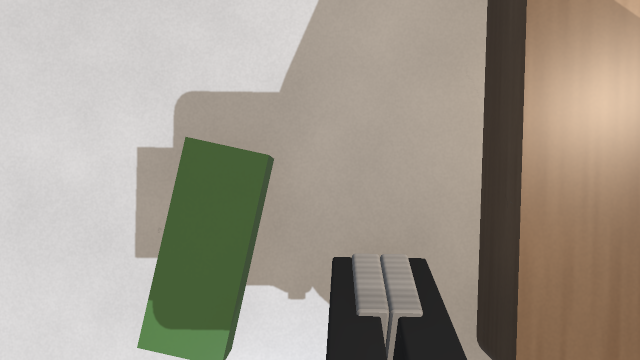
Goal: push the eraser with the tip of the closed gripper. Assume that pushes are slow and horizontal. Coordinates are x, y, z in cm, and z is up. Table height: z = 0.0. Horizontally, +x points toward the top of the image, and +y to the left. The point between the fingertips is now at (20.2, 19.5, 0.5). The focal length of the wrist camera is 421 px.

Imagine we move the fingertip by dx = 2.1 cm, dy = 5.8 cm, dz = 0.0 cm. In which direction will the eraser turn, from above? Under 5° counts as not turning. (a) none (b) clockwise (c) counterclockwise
c

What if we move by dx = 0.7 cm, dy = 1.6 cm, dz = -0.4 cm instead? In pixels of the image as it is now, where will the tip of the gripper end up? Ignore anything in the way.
(313, 255)

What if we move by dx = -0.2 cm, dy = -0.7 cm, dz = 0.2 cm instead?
(405, 294)

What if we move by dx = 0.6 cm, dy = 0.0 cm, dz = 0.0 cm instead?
(376, 261)

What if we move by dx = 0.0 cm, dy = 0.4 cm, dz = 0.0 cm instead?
(361, 284)

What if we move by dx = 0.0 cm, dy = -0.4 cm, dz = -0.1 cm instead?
(391, 282)
